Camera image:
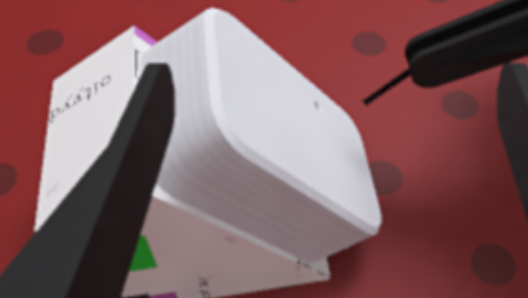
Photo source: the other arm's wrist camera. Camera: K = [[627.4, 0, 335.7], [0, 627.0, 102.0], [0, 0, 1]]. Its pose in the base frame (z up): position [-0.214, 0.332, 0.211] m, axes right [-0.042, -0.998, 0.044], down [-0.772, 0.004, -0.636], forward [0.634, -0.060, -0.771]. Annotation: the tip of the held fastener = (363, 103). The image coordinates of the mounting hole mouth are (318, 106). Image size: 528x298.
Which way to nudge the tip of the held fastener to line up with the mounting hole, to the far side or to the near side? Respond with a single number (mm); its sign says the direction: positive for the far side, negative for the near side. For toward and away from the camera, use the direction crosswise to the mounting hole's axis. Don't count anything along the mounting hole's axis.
1
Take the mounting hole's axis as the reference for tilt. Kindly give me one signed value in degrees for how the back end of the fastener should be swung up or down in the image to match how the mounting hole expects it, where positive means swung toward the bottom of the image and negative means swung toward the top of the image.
+6°
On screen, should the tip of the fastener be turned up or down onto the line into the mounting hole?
up
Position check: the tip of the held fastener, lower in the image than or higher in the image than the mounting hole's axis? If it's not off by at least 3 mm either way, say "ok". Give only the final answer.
Lower
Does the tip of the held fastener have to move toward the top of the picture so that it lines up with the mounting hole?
Yes
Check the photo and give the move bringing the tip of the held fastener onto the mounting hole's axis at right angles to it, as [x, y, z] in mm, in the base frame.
[5.6, 2.7, 2.7]
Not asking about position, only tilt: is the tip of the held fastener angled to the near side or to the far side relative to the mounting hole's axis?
Near side
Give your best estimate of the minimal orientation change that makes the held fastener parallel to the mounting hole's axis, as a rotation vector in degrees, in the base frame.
[-9, -11, -14]
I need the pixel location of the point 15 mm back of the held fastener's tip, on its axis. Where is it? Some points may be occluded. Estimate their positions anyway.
(400, 77)
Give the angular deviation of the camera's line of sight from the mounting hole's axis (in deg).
70°
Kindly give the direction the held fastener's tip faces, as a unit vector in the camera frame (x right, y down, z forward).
[-0.82, 0.57, 0.00]
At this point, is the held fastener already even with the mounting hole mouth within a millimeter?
No
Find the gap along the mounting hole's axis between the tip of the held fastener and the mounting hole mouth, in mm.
15 mm
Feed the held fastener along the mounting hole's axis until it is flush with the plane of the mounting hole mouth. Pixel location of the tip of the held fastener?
(326, 124)
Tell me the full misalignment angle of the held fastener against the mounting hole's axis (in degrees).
20°
